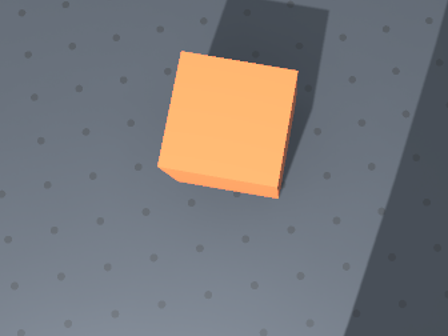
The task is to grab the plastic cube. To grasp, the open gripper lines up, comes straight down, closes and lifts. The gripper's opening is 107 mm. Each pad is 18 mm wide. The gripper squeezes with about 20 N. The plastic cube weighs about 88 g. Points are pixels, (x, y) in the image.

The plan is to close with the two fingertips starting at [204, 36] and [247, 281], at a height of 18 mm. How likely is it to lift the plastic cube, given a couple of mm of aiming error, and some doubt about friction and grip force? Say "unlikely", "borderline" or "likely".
likely
